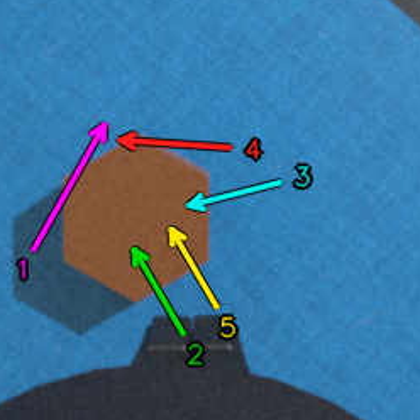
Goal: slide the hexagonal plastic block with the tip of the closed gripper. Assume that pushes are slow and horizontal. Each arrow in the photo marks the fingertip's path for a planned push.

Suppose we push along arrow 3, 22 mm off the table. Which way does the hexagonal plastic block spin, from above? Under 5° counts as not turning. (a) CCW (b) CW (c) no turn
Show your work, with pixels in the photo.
The push goes from (280, 182) to (189, 205).
In the photo, it goes mostly left.
The center of mass is at (139, 214).
The push's line passes through the center of mass.
Pushing left, through the center of mass, slides it with almost no turn.
Answer: c
